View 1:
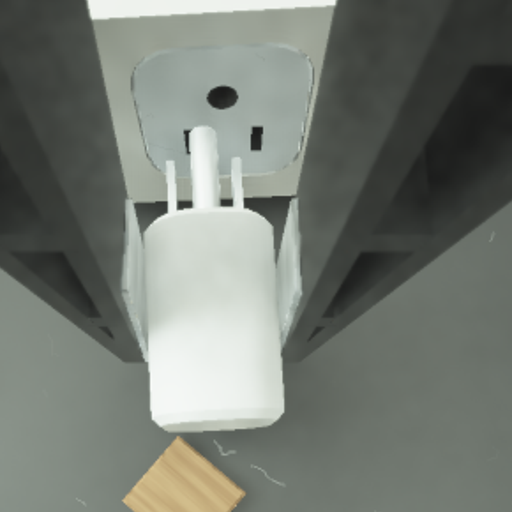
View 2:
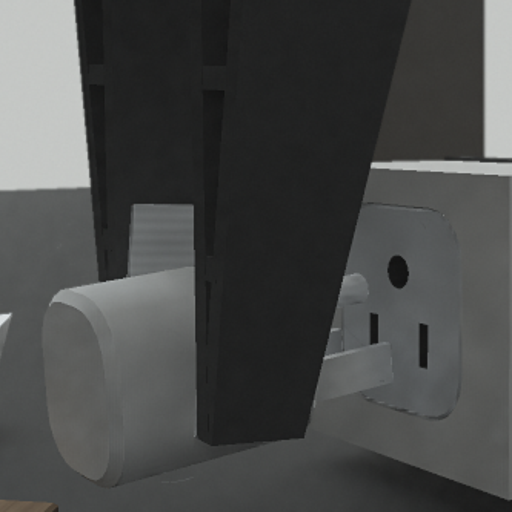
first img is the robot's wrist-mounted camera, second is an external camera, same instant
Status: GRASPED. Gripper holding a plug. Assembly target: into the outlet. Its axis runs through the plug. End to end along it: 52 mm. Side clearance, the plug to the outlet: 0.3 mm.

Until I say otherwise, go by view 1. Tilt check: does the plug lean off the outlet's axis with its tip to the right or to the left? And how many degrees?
left, 2°
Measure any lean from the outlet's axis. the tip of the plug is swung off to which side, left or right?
left
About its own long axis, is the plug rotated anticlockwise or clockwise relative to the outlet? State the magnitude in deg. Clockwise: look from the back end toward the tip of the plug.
clockwise, 2°
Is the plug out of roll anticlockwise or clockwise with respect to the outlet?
clockwise
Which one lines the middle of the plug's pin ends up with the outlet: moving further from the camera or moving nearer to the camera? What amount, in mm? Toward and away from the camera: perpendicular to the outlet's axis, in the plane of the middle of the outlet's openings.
nearer, 3 mm
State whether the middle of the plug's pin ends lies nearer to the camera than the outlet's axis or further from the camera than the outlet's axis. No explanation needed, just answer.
further
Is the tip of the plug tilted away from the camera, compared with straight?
No
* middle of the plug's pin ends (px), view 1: (203, 151)
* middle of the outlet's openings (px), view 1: (223, 121)
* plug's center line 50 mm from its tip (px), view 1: (217, 416)
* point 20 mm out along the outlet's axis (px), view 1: (226, 222)
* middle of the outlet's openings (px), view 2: (398, 308)
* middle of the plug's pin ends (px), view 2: (363, 323)
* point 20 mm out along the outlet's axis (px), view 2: (294, 318)
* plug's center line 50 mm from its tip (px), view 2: (85, 387)
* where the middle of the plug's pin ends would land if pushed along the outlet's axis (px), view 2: (383, 321)
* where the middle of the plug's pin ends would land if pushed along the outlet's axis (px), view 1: (202, 132)
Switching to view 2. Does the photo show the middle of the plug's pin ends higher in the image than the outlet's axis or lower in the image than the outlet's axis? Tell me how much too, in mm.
lower, 2 mm
